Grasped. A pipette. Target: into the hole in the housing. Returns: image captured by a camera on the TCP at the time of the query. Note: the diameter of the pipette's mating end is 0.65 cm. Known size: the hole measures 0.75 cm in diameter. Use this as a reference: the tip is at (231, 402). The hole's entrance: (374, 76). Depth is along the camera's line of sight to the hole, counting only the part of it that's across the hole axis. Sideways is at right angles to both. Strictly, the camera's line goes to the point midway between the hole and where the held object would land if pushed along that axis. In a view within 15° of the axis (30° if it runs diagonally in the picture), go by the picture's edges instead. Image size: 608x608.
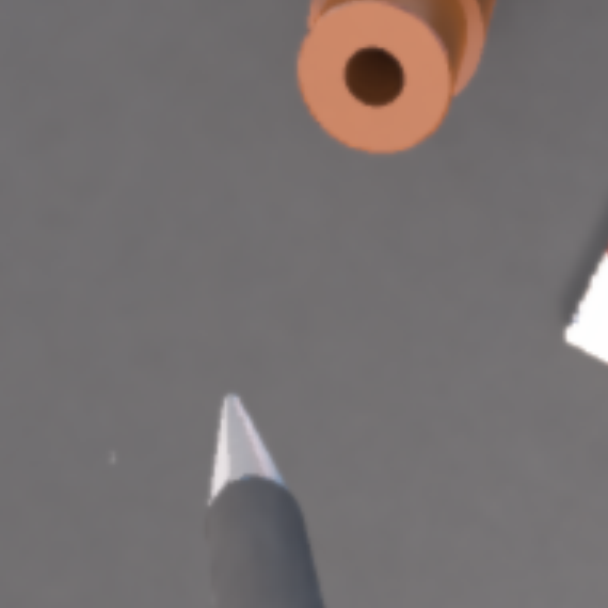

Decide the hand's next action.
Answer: Swing the pipette's rear end 14° left and 10° away from the camera, pivoting on its tip. Move the pipette 3.5 mm toward the camera. Then slide it straight in.
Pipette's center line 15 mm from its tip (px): (247, 488)
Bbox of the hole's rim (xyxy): [343, 46, 404, 106]
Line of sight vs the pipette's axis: 23°
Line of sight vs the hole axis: 19°
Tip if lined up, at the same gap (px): (248, 366)
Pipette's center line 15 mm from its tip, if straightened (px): (190, 498)
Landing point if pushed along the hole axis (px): (362, 101)
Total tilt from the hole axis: 17°
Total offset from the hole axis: 3.5 mm
